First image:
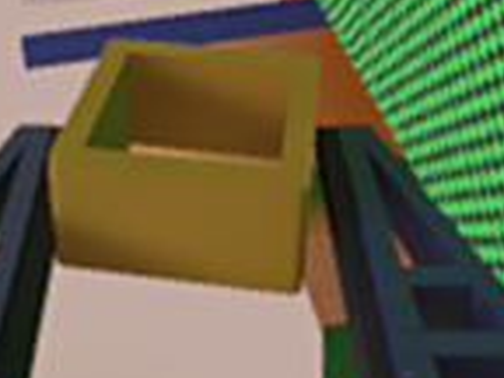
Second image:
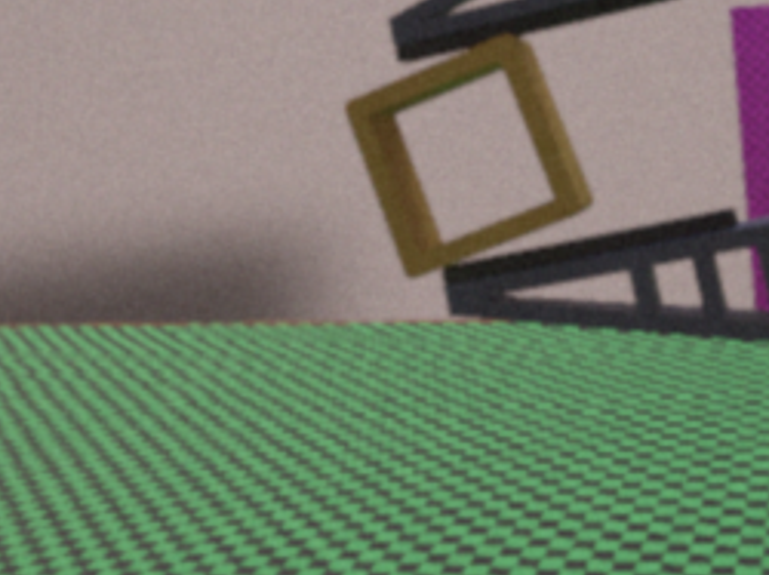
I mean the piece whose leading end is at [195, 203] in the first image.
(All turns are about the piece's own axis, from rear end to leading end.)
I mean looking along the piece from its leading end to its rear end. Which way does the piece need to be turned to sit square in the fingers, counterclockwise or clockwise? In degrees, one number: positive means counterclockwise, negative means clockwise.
-9
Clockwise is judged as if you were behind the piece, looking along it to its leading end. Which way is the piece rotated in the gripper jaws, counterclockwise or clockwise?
clockwise
